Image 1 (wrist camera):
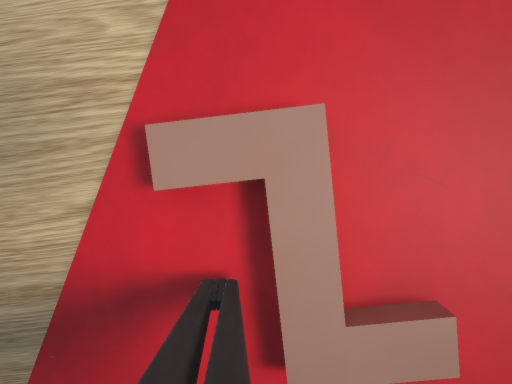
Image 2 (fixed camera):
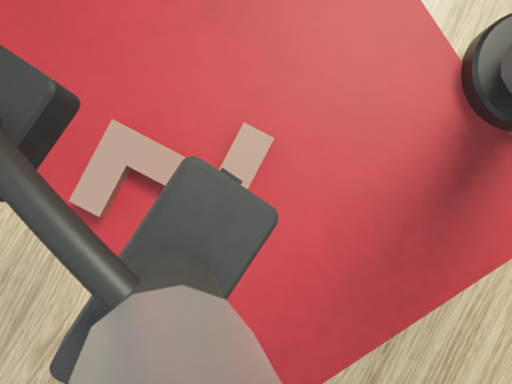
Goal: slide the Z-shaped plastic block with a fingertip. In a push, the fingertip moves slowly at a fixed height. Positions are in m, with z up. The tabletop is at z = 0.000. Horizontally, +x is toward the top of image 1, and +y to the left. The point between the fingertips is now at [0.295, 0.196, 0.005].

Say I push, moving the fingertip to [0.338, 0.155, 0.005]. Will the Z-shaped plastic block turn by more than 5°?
Yes

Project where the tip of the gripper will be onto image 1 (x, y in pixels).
[315, 185]

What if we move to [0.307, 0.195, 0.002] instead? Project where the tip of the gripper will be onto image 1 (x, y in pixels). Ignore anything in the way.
[223, 254]

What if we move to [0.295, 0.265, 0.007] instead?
[62, 283]

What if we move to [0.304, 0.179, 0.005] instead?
[260, 264]
